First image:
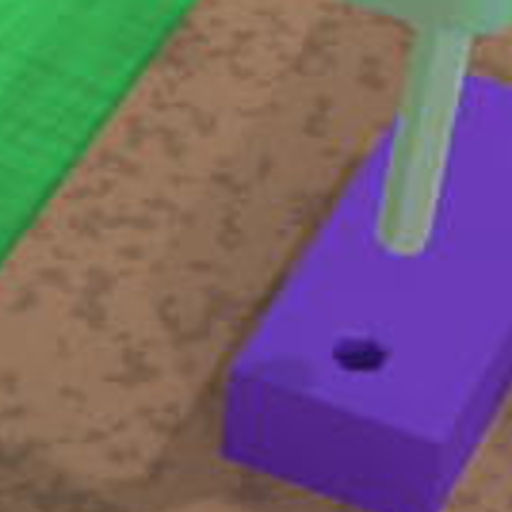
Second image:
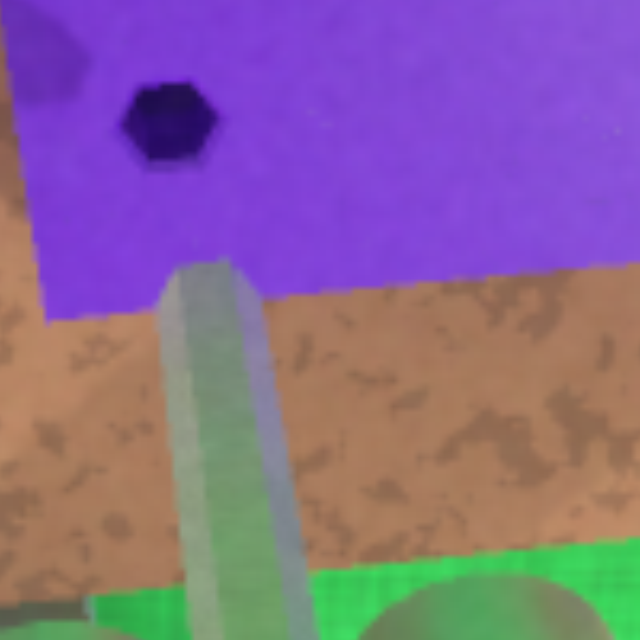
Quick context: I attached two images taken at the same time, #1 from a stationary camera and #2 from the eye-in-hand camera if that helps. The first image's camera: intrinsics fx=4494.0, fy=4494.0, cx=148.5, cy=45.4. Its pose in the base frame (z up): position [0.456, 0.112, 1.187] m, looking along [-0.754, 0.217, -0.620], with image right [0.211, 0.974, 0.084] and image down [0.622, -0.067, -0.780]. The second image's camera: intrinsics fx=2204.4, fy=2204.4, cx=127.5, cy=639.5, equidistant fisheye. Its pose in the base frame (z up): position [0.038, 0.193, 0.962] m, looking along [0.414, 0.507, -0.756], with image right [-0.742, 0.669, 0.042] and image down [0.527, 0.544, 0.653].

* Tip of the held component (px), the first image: [400, 239]
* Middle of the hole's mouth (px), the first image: [358, 350]
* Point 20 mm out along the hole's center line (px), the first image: [378, 223]
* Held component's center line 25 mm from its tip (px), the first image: [435, 75]
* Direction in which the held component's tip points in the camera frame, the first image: [-0.12, 0.77, 0.63]
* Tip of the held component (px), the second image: [207, 296]
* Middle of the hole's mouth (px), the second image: [170, 126]
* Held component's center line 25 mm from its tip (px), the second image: [244, 559]
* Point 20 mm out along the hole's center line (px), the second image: [189, 277]
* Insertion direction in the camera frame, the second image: [-0.04, -0.65, 0.76]
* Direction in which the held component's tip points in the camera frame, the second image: [-0.05, -0.68, 0.73]
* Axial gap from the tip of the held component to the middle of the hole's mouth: 18 mm
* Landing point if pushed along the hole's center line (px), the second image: [188, 159]
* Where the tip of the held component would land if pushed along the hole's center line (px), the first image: [383, 353]
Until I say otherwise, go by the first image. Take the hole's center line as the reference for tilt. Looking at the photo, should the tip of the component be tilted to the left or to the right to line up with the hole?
To the right.
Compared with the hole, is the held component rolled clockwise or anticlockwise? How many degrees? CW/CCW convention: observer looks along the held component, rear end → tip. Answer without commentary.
Anticlockwise, 1°
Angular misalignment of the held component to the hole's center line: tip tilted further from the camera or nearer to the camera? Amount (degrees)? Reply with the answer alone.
0°
